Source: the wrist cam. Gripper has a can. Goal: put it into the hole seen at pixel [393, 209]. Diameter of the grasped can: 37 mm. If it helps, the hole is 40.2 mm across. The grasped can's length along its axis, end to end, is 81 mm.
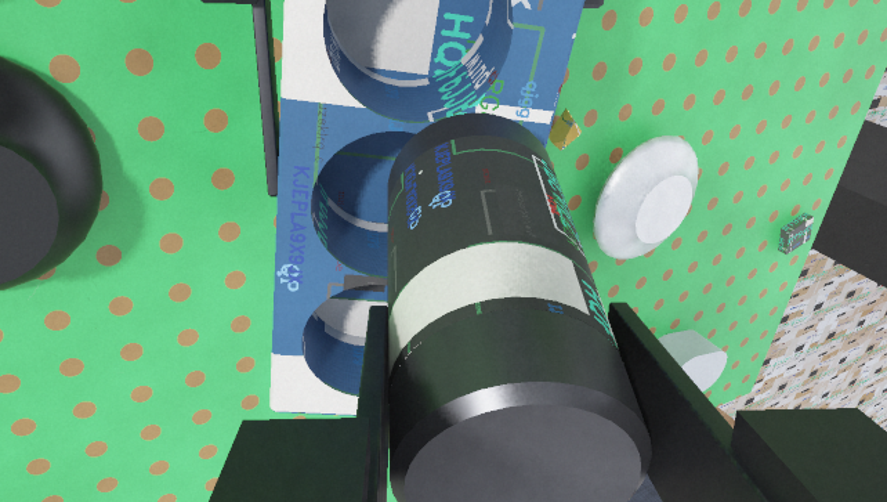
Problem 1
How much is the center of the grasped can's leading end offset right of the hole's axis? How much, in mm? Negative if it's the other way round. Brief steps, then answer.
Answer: Leading end at x=470, y=187, hole at x=393, y=209
Gap along the axis ≈ 13.0 mm
Pushed straight in, it lands at x=462, y=162
Its miss has a component of 77.0 px right
Scale that way ≈ 4.14 px/mm
Offset = 77.0 / 4.14 = 18.6 mm
=> 18.6

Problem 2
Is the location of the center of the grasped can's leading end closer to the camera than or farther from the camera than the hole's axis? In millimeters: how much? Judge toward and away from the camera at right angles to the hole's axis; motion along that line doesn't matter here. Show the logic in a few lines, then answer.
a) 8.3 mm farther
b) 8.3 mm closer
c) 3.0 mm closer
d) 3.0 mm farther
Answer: Leading end at x=470, y=187, hole at x=393, y=209
Gap along the axis ≈ 13.0 mm
Pushed straight in, it lands at x=462, y=162
Its miss has a component of 31.4 px closer to the camera
Scale that way ≈ 3.77 px/mm
Offset = 31.4 / 3.77 = 8.3 mm
=> b

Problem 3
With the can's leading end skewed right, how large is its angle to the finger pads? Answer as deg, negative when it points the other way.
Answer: -1

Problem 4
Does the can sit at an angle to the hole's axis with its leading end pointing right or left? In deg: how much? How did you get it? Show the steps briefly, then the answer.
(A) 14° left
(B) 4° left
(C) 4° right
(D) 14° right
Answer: Leading end at x=470, y=187
50 mm back along its center line: x=496, y=337
If it were straight, that would be at x=512, y=321
The difference has a component of 18.4 px left
At about 5.91 px/mm, that's 18.4 / 5.91 = 3.1 mm
Its rear end leans asin(3.1 / 50) = 4° that way, so its leading end points right
=> C

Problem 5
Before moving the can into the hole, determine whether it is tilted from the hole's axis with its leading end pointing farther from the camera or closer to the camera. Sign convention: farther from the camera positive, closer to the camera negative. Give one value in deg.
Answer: -3

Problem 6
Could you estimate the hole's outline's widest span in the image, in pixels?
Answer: 164 px

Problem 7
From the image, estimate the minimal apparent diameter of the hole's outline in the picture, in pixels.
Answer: 146 px

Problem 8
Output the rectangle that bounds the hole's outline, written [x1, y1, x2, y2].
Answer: [311, 131, 474, 278]

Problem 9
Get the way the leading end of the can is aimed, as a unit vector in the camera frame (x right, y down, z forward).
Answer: [-0.05, -0.66, 0.75]
